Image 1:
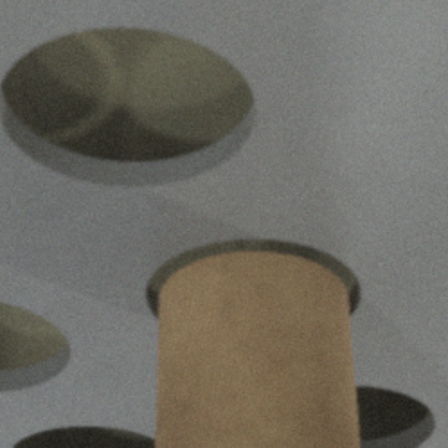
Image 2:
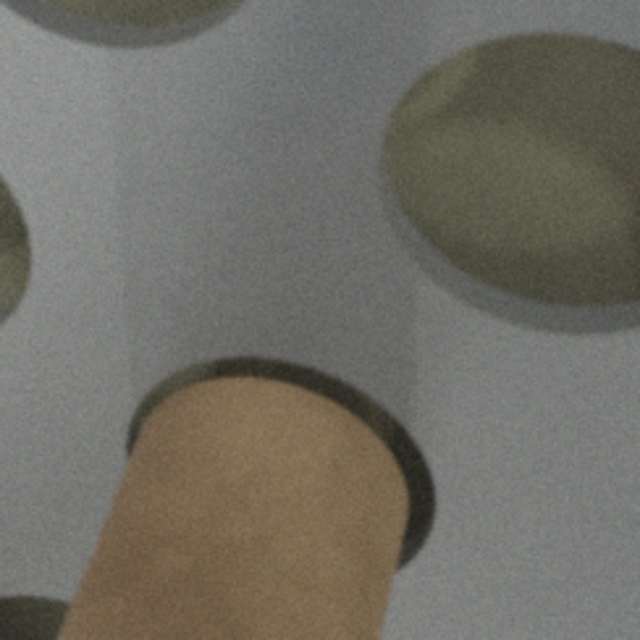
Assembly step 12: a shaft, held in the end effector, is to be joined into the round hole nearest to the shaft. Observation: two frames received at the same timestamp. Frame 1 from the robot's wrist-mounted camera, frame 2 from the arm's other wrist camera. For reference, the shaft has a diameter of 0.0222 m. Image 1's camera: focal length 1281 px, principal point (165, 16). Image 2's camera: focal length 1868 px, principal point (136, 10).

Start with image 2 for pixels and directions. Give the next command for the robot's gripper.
It's lined up and straight, so push it straight in.
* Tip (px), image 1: (253, 301)
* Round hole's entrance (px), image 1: (252, 296)
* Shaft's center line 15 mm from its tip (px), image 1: (256, 423)
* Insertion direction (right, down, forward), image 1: [0.02, -0.74, 0.67]
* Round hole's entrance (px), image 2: (277, 479)
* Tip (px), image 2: (269, 484)
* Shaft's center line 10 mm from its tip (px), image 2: (240, 579)
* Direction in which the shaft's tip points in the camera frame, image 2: [0.28, -0.51, 0.82]
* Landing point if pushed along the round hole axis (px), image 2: (270, 483)
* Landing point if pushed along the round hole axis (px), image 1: (253, 300)
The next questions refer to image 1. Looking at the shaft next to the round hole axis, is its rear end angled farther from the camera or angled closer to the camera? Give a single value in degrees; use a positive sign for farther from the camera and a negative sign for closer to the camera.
0
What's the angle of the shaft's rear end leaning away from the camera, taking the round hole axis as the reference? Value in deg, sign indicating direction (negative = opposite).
0
